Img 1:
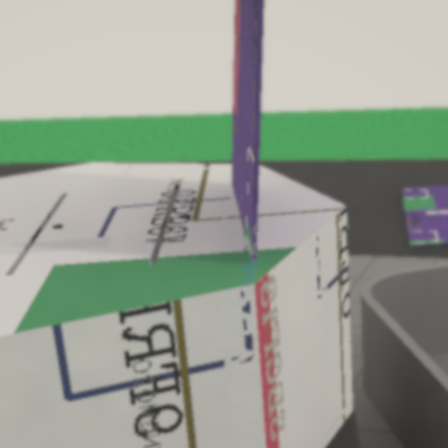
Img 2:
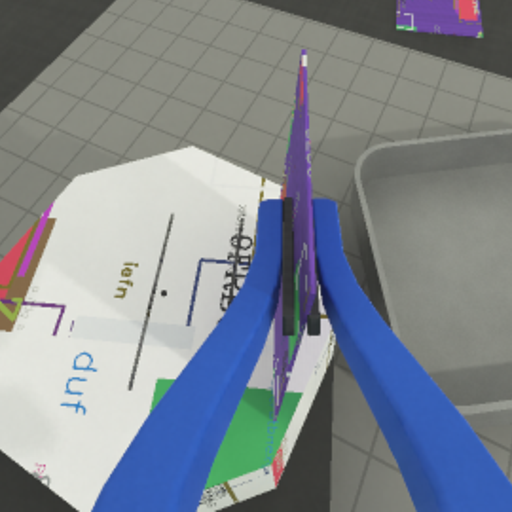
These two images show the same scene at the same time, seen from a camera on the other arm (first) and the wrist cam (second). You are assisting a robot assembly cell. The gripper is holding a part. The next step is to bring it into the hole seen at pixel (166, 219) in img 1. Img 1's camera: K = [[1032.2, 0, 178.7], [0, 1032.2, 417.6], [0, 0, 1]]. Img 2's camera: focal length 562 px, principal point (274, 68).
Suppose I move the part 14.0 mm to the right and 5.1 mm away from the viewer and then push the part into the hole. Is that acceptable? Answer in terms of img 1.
Not yet. That move goes the wrong way. Tilt the part's top 6° to the left, pivoting on its lower end. Twist it 5° clockwise, as seen from its top. Move the part 14.0 mm to the left and 5.1 mm away from the viewer. Then slide it straight in.
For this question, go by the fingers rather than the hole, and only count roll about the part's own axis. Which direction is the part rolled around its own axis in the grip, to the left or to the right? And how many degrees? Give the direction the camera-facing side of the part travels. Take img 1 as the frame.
0°
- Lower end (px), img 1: (242, 216)
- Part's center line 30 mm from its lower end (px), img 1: (246, 42)
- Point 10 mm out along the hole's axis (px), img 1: (160, 165)
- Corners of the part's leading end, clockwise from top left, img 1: (231, 184), (236, 184), (256, 258), (250, 258)
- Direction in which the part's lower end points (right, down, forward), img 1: [0.00, 0.90, 0.44]
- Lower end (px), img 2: (275, 316)
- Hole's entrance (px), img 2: (230, 299)
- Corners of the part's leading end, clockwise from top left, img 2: (274, 236), (277, 236), (276, 414), (272, 414)
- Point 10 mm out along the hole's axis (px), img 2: (227, 286)
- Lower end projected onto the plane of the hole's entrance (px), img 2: (275, 316)
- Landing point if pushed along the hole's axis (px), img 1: (242, 218)
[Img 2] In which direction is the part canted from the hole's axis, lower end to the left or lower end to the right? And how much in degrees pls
Left, 5°
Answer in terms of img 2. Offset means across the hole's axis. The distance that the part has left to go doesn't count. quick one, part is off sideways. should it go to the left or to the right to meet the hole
to the left
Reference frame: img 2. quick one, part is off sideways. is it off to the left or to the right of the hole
to the right
